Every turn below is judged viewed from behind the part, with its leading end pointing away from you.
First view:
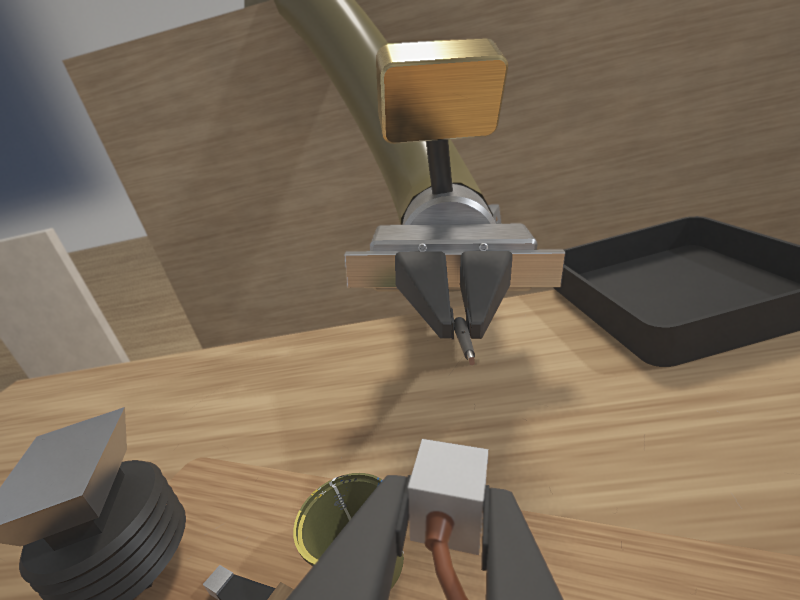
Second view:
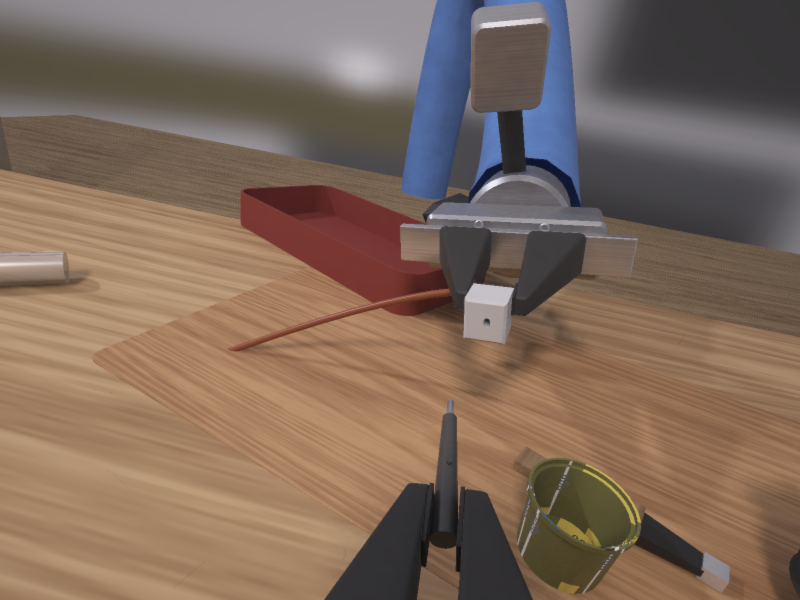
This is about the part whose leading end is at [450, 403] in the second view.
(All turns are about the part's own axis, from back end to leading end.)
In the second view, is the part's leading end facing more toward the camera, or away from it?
away
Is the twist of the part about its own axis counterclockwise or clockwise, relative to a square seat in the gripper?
clockwise
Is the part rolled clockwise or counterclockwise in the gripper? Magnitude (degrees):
clockwise, 9°
